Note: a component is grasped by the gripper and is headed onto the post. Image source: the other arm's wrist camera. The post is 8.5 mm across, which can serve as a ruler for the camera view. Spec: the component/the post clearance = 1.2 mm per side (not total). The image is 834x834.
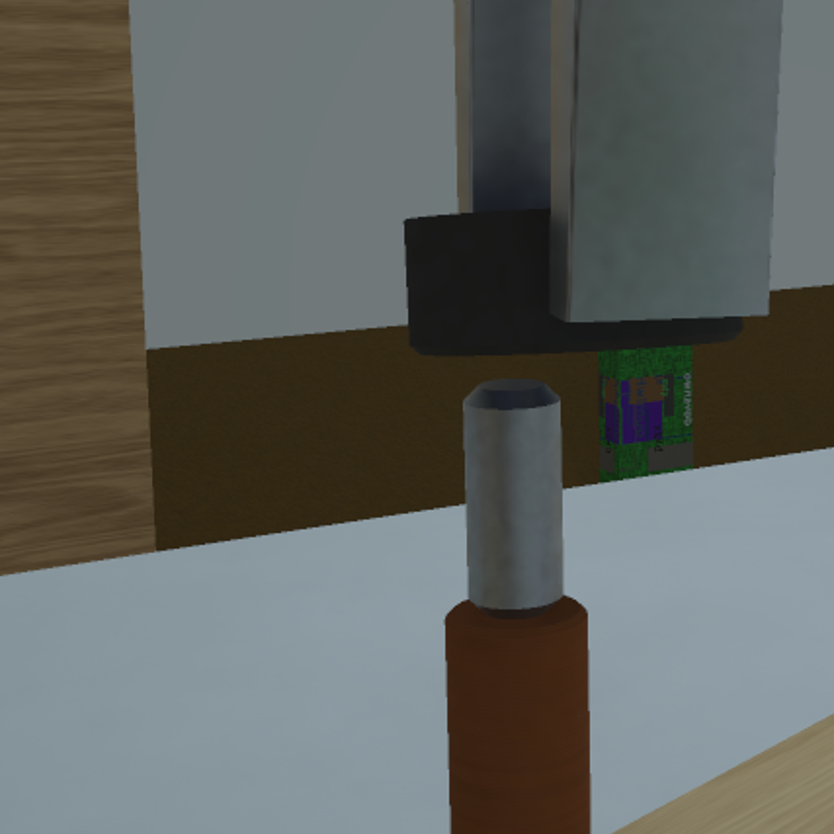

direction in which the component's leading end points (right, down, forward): [0.04, 1.00, 0.01]
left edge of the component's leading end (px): (410, 354)
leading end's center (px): (578, 346)
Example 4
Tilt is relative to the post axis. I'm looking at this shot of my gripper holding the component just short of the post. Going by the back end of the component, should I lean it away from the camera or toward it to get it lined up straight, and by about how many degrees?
Toward the camera, 7.6°
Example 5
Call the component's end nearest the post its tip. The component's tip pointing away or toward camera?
toward
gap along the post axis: 3.7 mm
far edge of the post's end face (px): (512, 378)
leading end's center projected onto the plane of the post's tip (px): (578, 388)
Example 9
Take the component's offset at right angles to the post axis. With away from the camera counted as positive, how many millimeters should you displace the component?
2.4 mm
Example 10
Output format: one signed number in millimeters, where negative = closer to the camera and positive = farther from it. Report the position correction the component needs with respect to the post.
2.4
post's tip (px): (511, 384)
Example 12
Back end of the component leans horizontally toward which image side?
Left
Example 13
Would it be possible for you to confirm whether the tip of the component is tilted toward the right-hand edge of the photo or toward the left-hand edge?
It is tilted toward the right-hand edge.
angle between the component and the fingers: 7.7 deg
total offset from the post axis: 6.3 mm
